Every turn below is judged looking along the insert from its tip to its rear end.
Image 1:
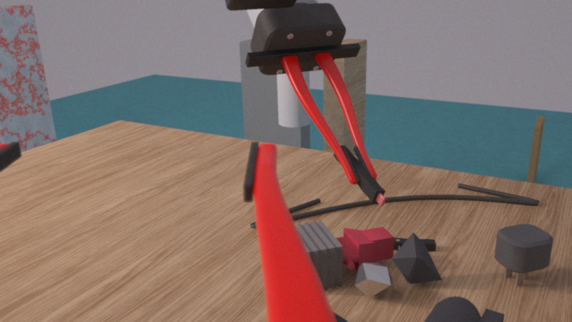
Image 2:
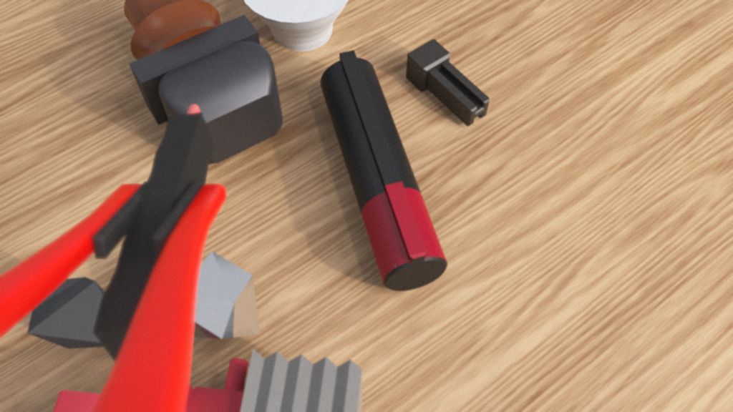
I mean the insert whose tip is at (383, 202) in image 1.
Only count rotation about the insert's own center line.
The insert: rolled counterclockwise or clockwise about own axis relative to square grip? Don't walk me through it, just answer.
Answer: clockwise
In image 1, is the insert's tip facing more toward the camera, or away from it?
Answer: toward
